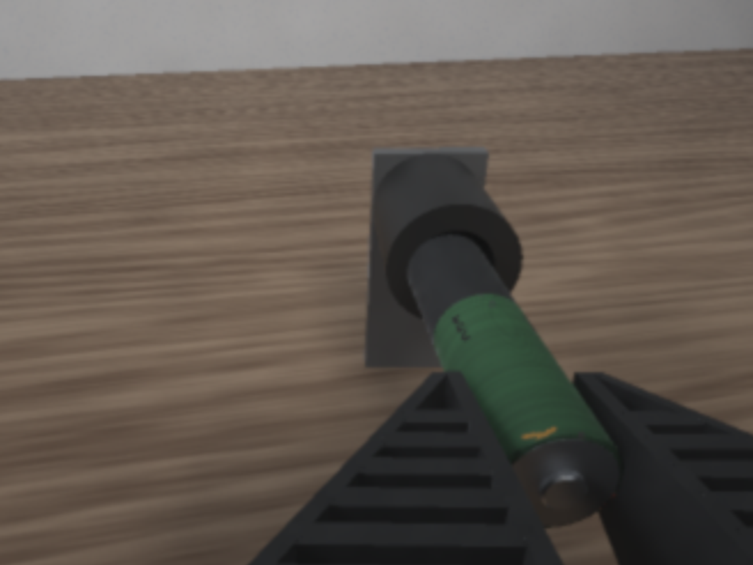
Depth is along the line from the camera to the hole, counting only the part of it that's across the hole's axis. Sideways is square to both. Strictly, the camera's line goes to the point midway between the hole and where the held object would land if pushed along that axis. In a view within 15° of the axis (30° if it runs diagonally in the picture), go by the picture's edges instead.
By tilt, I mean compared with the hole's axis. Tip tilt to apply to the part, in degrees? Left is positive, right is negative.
-3°
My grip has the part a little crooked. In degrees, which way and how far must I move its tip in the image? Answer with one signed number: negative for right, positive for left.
-3°
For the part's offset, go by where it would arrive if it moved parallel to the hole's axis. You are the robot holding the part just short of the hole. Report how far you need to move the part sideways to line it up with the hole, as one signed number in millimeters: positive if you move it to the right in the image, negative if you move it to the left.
+1.5 mm
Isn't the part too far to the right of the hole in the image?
No
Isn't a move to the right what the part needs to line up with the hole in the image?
Yes
